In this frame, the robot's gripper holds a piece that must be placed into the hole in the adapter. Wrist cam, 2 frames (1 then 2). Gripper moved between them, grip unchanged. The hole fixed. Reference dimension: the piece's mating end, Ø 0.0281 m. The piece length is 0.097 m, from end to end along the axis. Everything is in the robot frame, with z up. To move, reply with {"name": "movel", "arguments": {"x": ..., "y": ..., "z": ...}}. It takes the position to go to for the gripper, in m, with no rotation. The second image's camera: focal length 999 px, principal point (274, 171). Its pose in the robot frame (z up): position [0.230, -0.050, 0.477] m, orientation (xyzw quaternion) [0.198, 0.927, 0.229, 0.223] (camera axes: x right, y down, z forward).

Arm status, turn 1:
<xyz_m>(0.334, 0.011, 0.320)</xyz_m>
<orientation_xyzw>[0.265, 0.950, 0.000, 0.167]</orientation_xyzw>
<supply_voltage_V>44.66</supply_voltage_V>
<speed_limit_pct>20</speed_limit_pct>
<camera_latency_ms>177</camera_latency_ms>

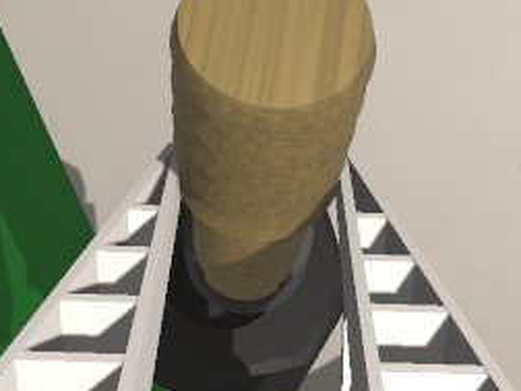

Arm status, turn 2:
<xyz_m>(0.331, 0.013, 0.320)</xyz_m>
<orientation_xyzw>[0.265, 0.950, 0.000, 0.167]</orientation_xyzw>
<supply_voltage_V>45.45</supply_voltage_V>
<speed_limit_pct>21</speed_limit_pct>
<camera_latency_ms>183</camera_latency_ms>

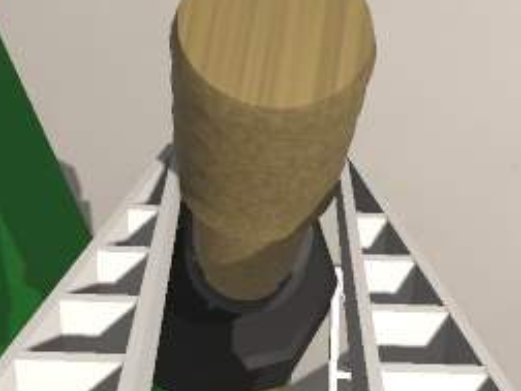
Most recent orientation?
[0.265, 0.950, 0.000, 0.167]

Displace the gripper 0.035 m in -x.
{"name": "movel", "arguments": {"x": 0.296, "y": 0.013, "z": 0.320}}
